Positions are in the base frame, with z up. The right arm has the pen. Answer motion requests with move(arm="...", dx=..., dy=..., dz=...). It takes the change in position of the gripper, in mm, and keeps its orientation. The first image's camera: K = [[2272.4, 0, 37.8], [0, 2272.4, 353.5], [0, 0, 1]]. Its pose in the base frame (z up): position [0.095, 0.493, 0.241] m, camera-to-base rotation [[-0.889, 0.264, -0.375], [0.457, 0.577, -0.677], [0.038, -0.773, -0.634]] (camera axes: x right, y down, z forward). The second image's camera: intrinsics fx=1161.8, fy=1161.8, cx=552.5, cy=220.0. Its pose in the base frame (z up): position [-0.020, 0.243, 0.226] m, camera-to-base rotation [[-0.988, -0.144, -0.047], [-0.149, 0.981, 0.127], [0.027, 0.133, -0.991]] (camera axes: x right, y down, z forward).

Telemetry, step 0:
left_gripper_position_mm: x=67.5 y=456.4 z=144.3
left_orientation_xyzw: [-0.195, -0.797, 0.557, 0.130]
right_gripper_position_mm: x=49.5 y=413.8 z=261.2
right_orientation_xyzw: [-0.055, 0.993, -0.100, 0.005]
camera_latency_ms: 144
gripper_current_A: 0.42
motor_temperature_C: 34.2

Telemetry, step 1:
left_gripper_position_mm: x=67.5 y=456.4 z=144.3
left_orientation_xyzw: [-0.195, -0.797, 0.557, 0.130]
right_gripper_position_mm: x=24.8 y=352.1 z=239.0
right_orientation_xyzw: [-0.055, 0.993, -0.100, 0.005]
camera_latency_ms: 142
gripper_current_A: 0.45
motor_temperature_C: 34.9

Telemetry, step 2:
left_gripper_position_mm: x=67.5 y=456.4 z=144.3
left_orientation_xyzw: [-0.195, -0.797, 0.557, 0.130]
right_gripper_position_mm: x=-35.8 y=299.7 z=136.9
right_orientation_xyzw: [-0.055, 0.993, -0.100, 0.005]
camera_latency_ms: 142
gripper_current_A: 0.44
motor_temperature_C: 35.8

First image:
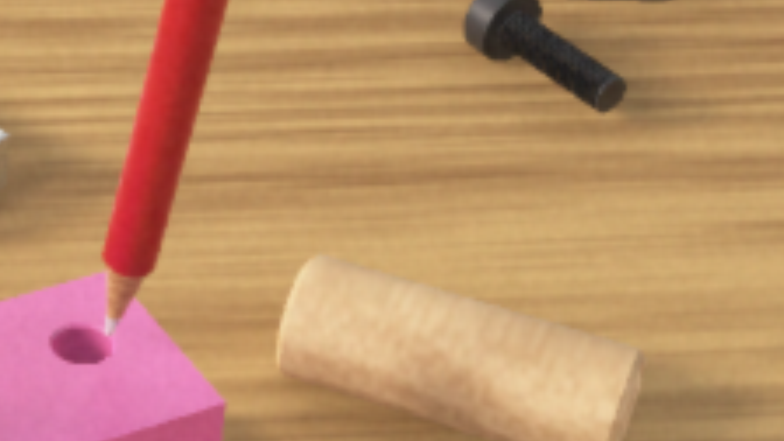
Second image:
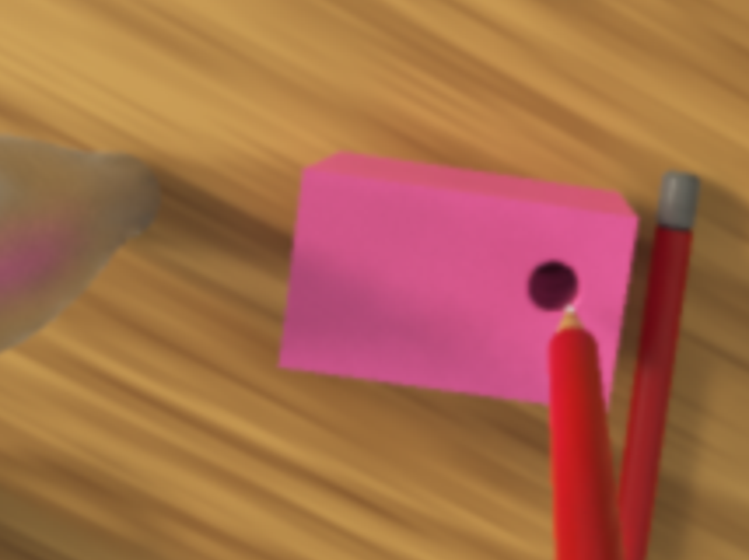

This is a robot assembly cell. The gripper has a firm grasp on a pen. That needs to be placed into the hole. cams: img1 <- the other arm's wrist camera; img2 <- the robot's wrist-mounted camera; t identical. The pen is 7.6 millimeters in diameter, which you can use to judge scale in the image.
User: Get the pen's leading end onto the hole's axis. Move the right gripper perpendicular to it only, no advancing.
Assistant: move(arm="right", dx=2.9, dy=-2.4, dz=0.0)
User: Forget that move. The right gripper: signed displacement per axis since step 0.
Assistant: x=-85.3 y=-114.1 z=-124.3
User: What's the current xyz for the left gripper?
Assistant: x=67.5 y=456.4 z=144.3
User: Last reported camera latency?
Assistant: 142 ms
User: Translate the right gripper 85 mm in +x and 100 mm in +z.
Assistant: move(arm="right", dx=85.0, dy=0.0, dz=100.0)
